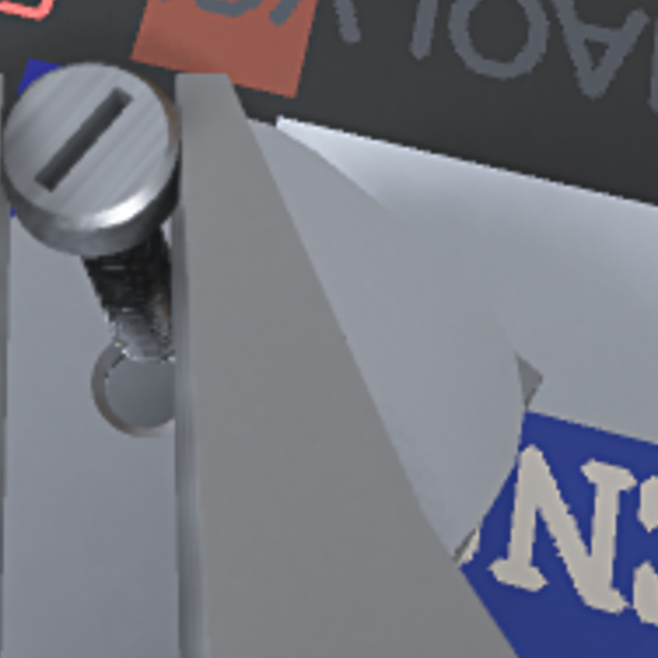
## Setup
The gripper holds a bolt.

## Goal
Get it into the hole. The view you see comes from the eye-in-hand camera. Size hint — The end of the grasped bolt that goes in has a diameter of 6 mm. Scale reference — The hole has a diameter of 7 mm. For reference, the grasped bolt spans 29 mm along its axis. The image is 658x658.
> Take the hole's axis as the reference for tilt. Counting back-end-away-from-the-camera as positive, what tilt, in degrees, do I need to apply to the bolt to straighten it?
1.6 degrees
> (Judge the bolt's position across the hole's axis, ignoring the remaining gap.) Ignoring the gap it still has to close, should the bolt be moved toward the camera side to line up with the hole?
No
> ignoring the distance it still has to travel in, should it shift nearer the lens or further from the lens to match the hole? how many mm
further from the lens, 3.8 mm
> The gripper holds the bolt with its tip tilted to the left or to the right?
The tip is tilted to the right.
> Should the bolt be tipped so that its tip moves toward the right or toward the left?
Its tip should move toward the left.
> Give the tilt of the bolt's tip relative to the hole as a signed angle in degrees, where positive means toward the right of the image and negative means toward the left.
+9.5°
